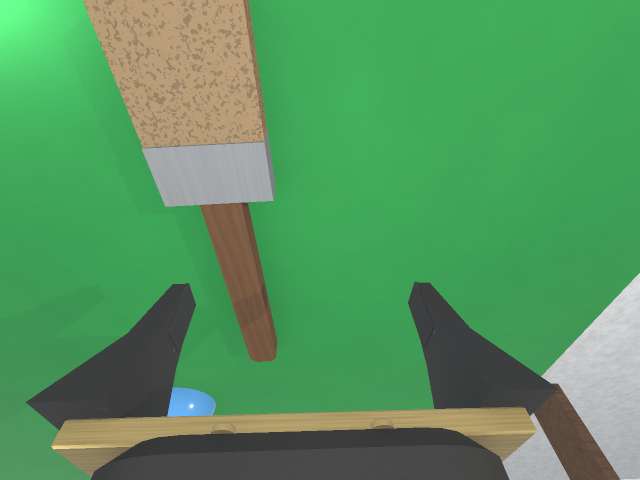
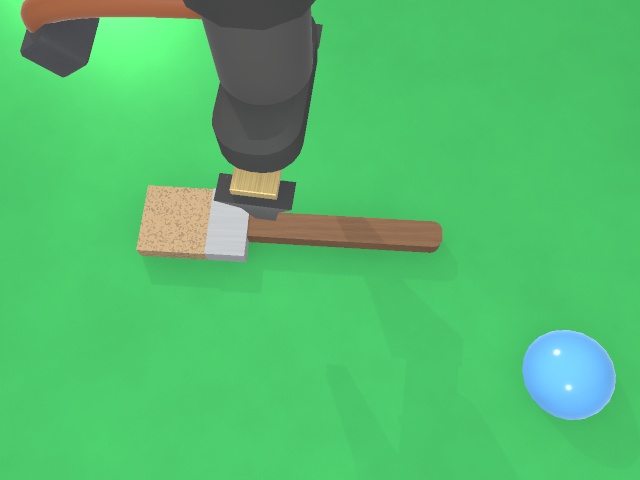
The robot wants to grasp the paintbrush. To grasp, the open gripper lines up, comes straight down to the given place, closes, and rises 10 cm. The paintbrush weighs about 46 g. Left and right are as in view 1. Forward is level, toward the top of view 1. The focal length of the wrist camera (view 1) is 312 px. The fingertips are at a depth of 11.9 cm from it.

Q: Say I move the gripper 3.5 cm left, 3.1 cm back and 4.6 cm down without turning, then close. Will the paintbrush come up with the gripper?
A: Yes.

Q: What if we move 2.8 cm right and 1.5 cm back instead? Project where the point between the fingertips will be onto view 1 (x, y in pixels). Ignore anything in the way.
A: (373, 315)

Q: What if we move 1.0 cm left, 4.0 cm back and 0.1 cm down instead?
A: (284, 350)
